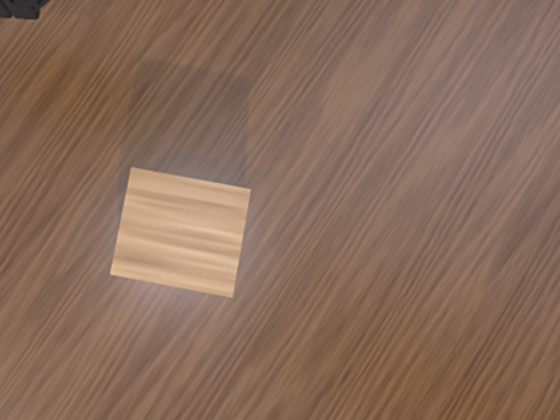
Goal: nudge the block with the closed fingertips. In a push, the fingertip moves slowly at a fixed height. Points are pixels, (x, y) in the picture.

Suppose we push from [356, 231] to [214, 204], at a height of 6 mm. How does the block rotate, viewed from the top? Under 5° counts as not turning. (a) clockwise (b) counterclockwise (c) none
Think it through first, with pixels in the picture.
In the picture, it goes mostly left.
The center of mass is at [181, 231].
The push's line passes above the center of mass.
Pushing left, above the center of mass, turns it counterclockwise.
Answer: b
